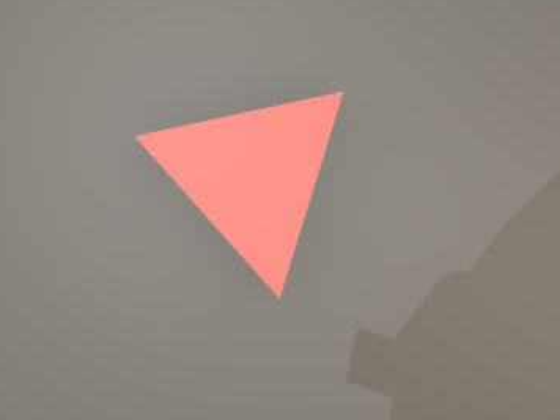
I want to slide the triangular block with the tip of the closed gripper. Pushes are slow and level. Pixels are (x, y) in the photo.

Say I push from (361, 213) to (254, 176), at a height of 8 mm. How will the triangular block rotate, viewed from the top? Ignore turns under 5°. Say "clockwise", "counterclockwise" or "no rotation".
no rotation
